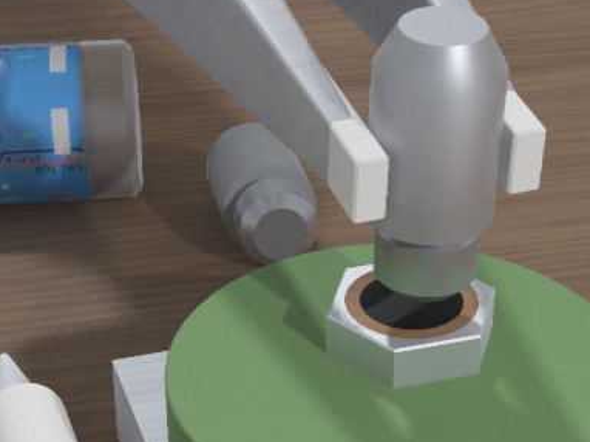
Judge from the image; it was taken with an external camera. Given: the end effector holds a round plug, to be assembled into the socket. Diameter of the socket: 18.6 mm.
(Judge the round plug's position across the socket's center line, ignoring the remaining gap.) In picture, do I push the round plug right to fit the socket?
No
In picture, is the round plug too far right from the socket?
Yes
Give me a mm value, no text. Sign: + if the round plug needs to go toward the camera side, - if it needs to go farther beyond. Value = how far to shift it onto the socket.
-4.2
